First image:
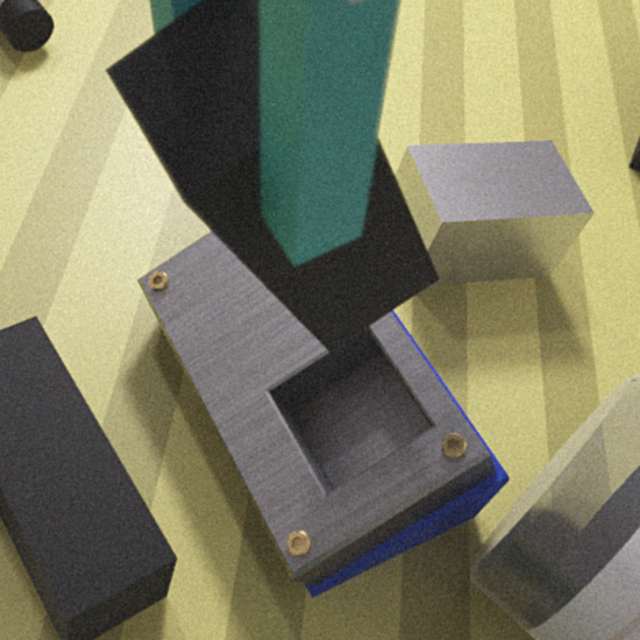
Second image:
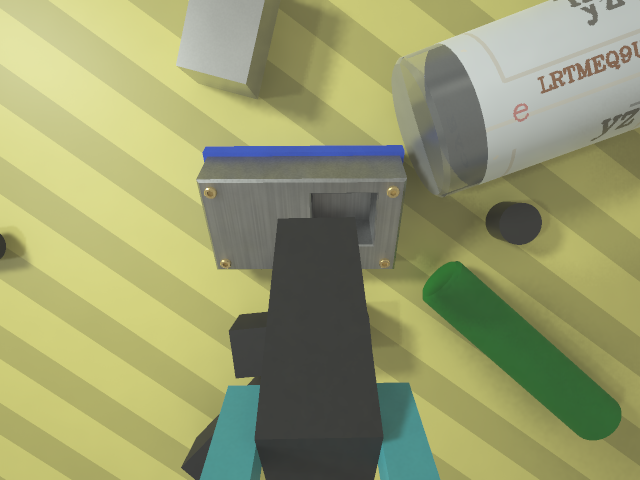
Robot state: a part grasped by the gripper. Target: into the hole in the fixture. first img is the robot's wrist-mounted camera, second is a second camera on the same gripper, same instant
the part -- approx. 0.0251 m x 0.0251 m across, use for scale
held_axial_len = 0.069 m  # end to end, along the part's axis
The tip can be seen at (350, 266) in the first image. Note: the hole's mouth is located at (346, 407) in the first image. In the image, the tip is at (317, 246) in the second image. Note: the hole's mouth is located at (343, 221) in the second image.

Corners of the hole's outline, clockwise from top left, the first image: (267, 390), (366, 326), (432, 425), (325, 493)
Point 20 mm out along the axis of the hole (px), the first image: (326, 384)
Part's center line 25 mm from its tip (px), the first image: (316, 216)
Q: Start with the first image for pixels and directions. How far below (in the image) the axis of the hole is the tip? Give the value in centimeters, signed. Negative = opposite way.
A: -1.8
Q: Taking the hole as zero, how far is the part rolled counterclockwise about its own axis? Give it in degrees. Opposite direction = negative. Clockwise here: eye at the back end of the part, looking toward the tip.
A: 0.0
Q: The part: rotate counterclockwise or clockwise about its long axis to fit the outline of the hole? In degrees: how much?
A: 0.0°
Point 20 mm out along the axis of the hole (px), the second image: (345, 249)
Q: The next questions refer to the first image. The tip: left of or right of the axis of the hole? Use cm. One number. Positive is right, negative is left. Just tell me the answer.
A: 1.0
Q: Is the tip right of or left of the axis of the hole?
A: Right
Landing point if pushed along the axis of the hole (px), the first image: (384, 330)
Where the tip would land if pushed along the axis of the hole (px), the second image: (318, 188)
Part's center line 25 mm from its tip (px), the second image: (317, 302)
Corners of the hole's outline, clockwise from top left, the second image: (310, 194), (377, 193), (372, 245), (312, 245)
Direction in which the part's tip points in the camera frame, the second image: [-0.01, -0.66, 0.75]
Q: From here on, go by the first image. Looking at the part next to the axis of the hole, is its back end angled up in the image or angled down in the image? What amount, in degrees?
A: 2.3° down
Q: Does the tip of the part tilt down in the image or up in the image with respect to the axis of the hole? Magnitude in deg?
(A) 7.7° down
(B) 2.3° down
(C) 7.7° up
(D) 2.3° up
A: D
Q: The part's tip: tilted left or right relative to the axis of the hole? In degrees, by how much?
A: 1.6° right
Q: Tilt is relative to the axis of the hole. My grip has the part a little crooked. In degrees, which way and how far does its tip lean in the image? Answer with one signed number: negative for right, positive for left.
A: -1.6°
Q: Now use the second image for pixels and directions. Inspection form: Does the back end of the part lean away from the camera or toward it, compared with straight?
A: The back end leans 2.5° away from the camera.
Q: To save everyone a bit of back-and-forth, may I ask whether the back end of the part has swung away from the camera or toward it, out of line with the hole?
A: Away
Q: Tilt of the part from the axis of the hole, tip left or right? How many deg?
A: 1.2° left
